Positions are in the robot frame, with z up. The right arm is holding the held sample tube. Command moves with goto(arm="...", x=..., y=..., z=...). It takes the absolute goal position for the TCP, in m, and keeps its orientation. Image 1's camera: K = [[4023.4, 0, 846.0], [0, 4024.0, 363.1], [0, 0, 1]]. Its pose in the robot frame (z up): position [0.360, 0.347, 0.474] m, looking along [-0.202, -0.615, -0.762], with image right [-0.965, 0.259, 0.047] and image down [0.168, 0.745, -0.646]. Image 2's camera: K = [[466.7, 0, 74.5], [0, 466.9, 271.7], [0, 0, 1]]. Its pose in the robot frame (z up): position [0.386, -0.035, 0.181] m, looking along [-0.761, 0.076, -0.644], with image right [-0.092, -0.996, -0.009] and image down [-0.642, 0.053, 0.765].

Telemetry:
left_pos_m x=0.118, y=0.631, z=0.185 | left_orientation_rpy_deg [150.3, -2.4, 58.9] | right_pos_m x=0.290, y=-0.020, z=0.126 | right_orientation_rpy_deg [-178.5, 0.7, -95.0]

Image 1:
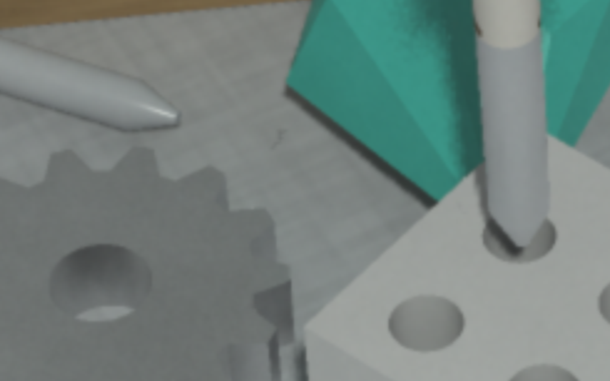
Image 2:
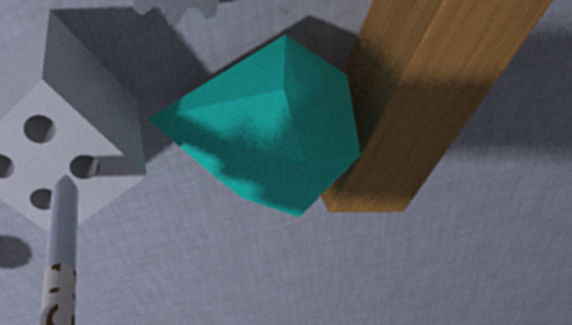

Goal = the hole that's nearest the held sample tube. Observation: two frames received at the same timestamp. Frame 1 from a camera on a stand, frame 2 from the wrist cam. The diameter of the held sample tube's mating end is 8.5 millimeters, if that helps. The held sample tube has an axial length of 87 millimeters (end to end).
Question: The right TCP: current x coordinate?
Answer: 0.290

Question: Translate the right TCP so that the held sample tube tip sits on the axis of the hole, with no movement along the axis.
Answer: goto(arm="right", x=0.289, y=-0.026, z=0.126)
